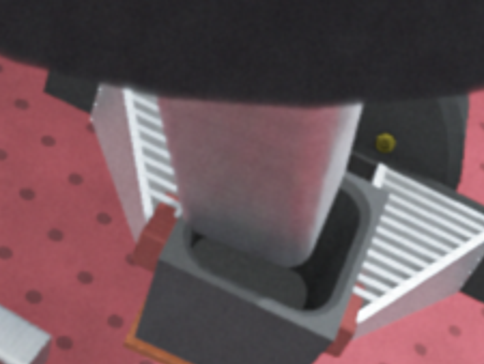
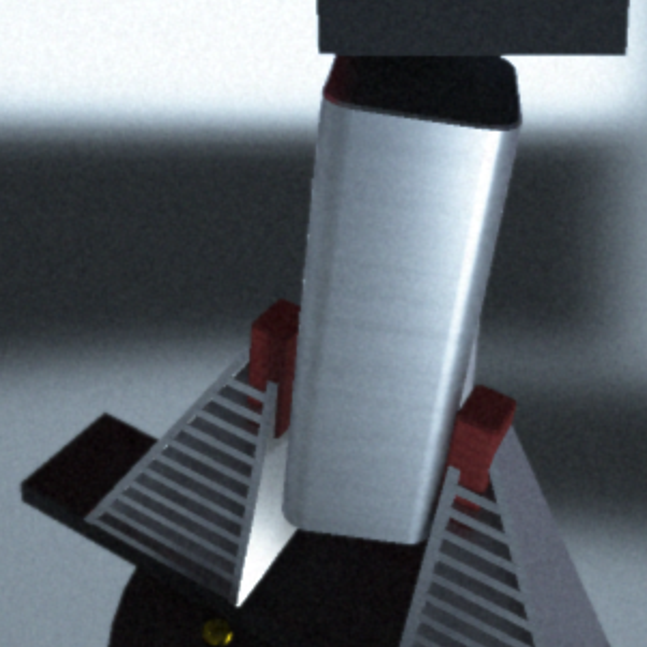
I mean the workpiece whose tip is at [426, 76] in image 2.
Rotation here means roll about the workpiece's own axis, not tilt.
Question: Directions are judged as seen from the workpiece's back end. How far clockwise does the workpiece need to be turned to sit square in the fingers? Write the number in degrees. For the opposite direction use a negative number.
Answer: -23
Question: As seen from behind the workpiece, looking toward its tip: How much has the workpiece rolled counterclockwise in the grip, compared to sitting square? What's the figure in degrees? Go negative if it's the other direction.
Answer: -23
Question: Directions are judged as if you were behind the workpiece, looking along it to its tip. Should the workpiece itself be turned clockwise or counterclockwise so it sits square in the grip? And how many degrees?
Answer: Counterclockwise, 23°
